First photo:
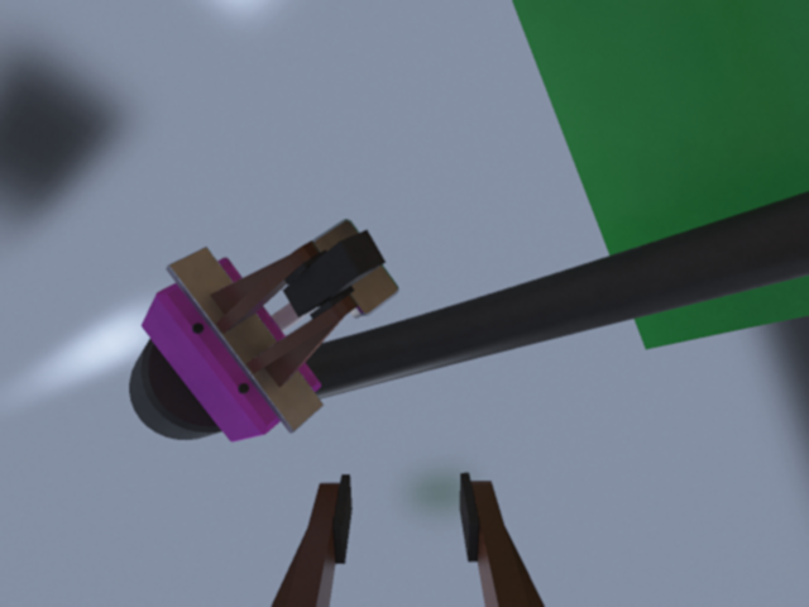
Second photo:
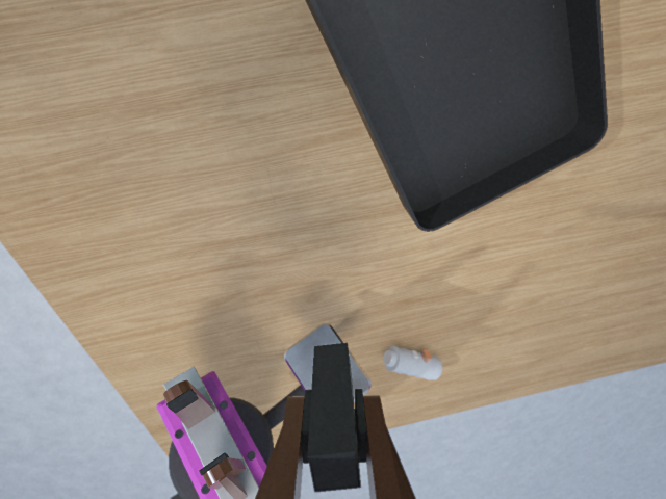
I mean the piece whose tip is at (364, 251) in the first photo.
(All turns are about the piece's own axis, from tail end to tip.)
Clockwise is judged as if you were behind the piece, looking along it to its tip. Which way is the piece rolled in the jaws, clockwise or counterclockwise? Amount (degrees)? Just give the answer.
Counterclockwise, 6°
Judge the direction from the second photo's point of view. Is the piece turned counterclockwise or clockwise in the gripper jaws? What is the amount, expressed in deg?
Counterclockwise, 6°
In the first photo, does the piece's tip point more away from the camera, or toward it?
Toward
